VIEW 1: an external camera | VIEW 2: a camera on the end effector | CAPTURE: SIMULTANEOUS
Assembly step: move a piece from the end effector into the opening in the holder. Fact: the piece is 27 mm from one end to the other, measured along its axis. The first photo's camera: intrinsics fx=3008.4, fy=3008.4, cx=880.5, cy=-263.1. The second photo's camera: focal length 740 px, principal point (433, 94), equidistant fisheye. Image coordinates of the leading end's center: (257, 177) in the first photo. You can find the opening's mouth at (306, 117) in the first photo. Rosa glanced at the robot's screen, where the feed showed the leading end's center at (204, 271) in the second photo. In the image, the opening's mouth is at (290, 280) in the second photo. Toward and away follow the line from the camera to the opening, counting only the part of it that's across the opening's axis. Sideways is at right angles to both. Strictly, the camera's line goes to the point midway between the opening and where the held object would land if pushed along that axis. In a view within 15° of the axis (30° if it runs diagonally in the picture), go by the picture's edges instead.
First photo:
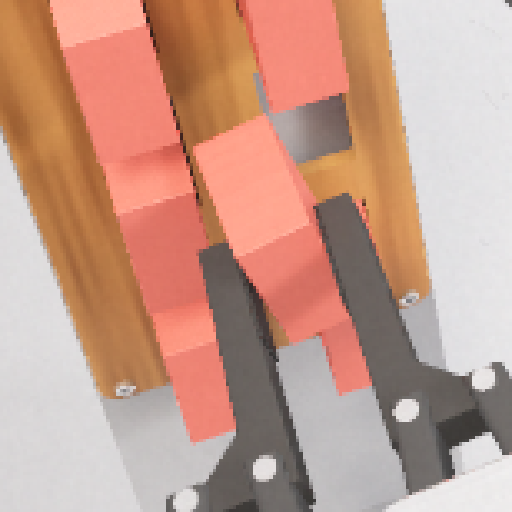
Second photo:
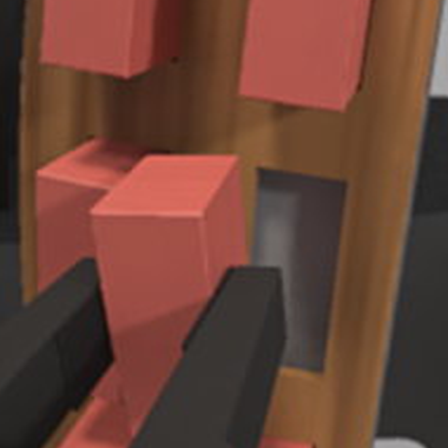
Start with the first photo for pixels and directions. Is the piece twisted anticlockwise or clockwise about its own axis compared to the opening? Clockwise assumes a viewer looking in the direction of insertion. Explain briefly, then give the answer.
Across its leading end, its midline runs from (222, 194) to (292, 160)
Matched to the opening, that would run from (220, 191) to (294, 163)
So it's rolled about 9° anticlockwise
Final answer: Anticlockwise

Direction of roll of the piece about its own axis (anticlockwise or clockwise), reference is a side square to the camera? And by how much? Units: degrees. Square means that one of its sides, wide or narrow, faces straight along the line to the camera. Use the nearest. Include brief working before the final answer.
Across its leading end, its midline runs from (222, 194) to (292, 160)
Square to the camera, that would run from (221, 192) to (293, 162)
So it's rolled about 5° anticlockwise
Final answer: 5° anticlockwise

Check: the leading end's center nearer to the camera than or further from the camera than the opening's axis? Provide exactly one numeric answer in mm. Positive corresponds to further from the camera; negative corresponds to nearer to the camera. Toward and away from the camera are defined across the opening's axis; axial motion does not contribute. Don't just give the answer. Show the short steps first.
The first photo: leading end at (257, 177), opening at (306, 117)
The second photo: leading end at (204, 271), opening at (290, 280)
Let g be the gap along the axis, d the offset away from the first photo's camera, and s the offset to the right in the first photo
s ≈ -12.5 mm
In the first photo it looks 8.2 mm out along the axis: 0.84 g + 0.54 d + 0.01 s = 8.2
In the second photo it looks 4.6 mm out along the axis: 0.46 g + 0.85 d - 0.27 s = 4.6
Solving: g = 13.8 mm, d = -6.0 mm
Final answer: -6.0

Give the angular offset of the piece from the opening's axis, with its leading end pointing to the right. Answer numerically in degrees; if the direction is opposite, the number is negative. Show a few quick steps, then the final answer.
Leading end at (257, 177)
20 mm back along its center line: (290, 258)
If it were straight, that would be at (282, 261)
The difference has a component of 8.1 px to the right
At about 5.3 px/mm, that's 8.1 / 5.3 = 1.5 mm
Its back end leans asin(1.5 / 20) = 4° that way, so its leading end points to the left
Final answer: -4

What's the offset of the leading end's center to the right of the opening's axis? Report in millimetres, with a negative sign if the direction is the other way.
-12.5

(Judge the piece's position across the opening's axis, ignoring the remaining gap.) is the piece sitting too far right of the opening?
no
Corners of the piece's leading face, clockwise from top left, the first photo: (191, 147), (264, 112), (319, 205), (250, 238)
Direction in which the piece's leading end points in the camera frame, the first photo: [-0.43, -0.71, 0.56]
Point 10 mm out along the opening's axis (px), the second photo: (279, 304)
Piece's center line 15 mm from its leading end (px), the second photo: (183, 313)
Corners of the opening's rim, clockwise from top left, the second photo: (255, 165), (348, 181), (323, 381), (240, 366)
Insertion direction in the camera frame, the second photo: [0.00, -0.18, 0.98]
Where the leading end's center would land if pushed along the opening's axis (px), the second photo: (225, 241)
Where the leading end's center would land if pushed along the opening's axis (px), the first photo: (241, 121)

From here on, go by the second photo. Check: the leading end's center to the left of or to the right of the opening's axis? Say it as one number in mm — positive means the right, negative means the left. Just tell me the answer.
-13.8

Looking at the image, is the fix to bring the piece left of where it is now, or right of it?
The fix is to bring it right.
